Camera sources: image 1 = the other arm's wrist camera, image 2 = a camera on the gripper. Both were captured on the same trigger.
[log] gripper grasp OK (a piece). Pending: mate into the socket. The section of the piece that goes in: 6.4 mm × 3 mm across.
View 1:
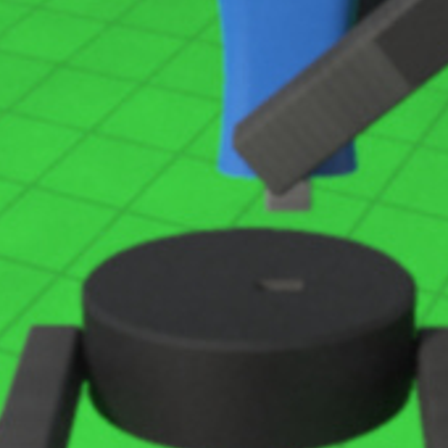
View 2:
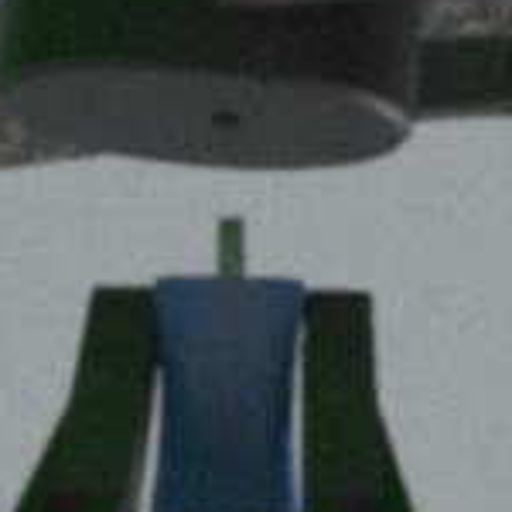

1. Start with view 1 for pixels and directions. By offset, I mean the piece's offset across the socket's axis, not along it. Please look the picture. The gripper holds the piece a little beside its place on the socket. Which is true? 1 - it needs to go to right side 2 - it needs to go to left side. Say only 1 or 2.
2

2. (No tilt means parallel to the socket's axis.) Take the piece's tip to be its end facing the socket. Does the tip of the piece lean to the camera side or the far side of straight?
It leans to the far side, by 3.6°.

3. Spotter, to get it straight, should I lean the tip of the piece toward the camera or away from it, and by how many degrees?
Toward the camera, 3.6°

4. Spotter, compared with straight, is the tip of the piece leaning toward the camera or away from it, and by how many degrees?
Away from the camera, 3.6°

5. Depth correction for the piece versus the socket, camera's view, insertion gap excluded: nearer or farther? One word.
farther
